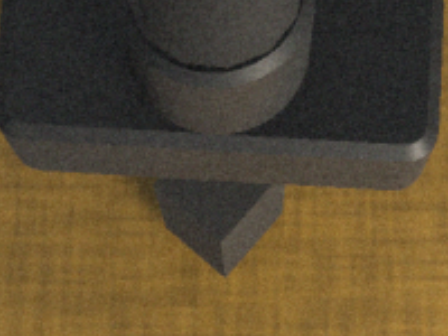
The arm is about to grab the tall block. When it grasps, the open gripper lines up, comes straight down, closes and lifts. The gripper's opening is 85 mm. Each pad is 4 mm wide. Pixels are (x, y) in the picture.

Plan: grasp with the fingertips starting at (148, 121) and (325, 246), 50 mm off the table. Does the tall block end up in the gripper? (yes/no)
yes
